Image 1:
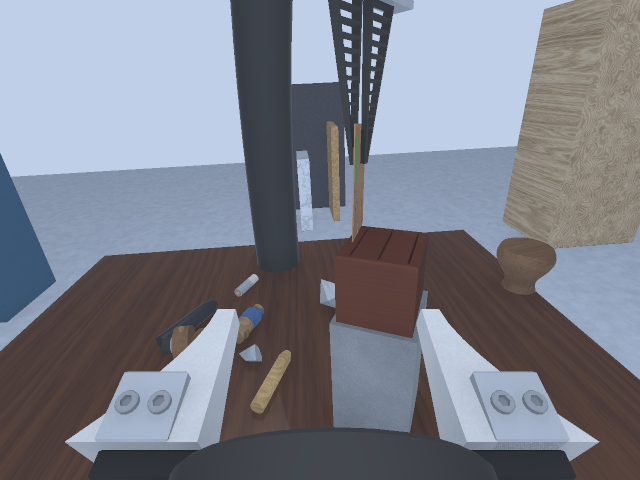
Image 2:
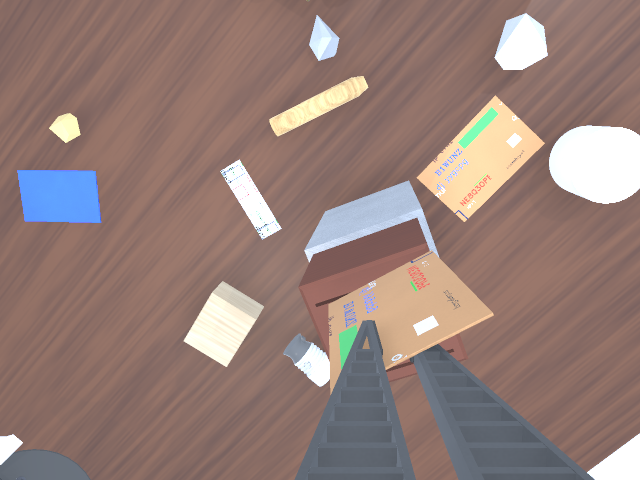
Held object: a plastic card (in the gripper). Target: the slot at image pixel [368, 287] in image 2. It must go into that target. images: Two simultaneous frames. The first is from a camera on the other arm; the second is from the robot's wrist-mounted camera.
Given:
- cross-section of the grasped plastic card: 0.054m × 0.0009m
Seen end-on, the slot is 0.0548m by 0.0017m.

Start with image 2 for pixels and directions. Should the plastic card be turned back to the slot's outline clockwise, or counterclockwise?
clockwise
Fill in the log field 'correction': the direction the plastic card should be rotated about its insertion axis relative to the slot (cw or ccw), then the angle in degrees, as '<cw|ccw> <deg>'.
cw 7
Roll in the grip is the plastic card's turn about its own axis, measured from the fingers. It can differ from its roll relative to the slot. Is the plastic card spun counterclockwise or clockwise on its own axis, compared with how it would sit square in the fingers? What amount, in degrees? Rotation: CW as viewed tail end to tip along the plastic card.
29 deg counterclockwise
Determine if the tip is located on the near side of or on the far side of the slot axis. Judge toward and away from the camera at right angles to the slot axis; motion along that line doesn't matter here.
near side
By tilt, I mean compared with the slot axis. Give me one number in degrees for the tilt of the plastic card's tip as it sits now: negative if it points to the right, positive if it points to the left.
+6°
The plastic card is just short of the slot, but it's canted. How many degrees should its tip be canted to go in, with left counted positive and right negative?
-6°
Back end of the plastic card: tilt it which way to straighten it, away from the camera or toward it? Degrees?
Away from the camera, 3°
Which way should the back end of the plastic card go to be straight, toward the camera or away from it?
Away from the camera, by 3°.
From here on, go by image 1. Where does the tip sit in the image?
(357, 231)
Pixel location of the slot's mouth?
(360, 240)
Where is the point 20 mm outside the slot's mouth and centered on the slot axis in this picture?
(360, 217)
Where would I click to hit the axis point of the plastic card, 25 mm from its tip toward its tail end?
(358, 202)
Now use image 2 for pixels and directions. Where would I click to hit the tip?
(379, 278)
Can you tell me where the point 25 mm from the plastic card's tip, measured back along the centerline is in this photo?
(386, 294)
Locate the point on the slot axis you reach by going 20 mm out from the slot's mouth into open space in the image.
(368, 303)
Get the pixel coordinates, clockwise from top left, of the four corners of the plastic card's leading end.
(330, 302), (428, 251), (429, 253), (331, 304)
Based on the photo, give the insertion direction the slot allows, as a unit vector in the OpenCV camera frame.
[0.10, -0.24, 0.97]
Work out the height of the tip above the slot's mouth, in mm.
4.3
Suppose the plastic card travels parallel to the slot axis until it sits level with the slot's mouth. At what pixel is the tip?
(379, 275)
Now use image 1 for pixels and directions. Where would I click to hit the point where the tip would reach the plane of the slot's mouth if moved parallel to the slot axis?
(357, 236)
